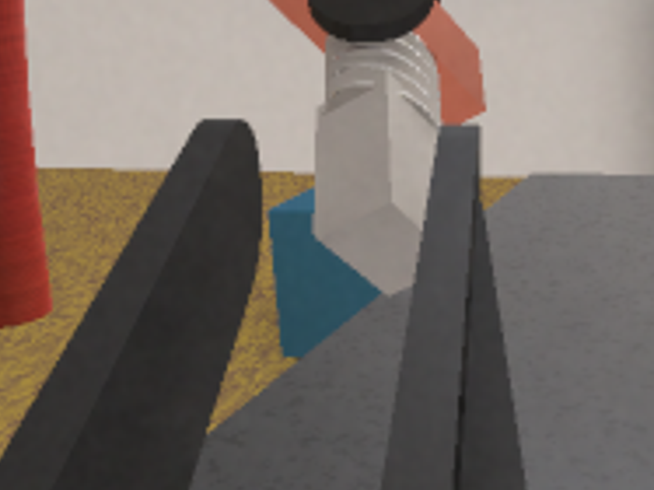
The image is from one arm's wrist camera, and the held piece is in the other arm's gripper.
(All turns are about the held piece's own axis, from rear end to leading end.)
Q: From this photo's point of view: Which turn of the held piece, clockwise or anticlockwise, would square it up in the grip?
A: Clockwise
